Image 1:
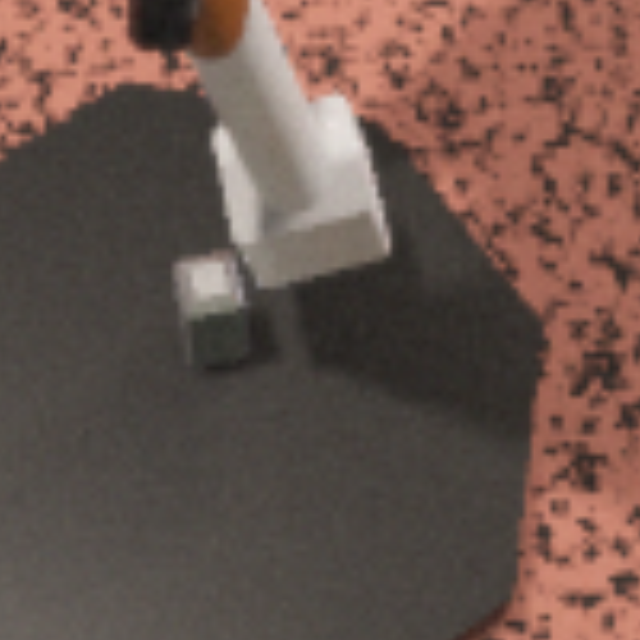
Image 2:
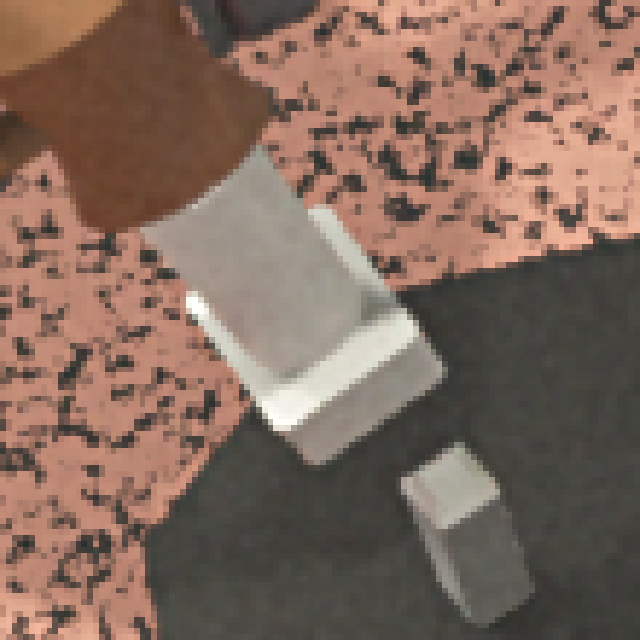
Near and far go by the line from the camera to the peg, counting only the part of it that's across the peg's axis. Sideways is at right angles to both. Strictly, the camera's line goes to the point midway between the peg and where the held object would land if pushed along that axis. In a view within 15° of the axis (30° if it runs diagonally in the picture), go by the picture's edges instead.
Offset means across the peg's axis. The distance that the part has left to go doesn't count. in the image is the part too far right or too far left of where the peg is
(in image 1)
too far right

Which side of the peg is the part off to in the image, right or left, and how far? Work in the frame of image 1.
Right, 9.5 mm

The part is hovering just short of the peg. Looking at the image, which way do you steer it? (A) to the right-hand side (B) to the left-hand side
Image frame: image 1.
B

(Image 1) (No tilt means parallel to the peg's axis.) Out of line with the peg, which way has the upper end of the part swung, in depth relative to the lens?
Away from the lens

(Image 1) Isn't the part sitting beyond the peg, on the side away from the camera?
Yes

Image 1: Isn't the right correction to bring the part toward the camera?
Yes

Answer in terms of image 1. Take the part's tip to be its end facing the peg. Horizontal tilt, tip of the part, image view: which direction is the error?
Right
